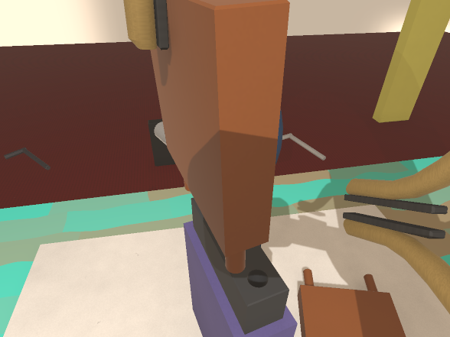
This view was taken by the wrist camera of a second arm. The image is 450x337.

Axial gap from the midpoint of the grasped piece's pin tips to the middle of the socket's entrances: 11.8 mm
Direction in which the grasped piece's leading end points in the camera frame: [0.03, 0.79, 0.62]

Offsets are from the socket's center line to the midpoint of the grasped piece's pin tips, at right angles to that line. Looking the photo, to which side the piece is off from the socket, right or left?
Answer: Left

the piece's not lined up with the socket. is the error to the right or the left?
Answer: to the left
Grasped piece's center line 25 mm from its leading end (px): (205,160)
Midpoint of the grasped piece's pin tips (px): (210,221)

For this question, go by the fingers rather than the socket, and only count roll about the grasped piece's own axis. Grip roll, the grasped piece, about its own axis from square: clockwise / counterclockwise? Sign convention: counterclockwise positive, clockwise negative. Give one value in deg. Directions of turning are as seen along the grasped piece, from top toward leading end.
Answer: 0
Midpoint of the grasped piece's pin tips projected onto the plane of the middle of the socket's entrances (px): (211,244)
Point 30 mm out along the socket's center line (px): (234,170)
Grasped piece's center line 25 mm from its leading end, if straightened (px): (209,159)

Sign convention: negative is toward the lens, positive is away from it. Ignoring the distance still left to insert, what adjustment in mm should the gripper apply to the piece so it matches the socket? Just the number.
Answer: 4.3

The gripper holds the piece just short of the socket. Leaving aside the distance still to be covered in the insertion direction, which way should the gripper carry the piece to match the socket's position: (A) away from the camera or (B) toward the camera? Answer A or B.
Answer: A
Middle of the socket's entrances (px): (232,236)

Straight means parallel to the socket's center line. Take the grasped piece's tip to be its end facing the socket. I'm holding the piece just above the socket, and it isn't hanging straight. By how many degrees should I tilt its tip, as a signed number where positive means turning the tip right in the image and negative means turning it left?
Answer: -2°
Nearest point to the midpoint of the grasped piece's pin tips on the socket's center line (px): (233,213)
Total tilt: 2°
